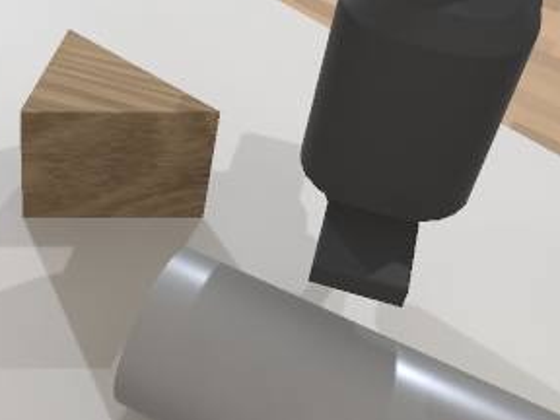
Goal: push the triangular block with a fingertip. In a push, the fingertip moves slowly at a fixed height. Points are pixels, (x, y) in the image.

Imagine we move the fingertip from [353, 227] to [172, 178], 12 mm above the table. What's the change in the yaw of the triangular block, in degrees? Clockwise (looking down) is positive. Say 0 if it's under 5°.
0
